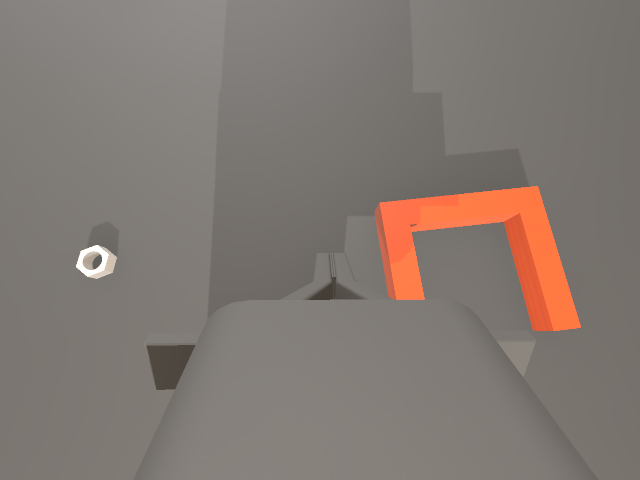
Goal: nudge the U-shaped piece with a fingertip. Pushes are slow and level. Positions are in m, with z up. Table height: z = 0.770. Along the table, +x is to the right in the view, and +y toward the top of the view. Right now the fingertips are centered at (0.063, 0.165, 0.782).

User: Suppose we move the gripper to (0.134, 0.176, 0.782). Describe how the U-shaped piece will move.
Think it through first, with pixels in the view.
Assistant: The push goes from (330, 265) to (454, 246).
In the view, it goes mostly right.
The center of mass is at (465, 249).
The push's line passes through the center of mass.
Pushing right, through the center of mass, slides it with almost no turn.
Answer: It slides along with almost no turn.
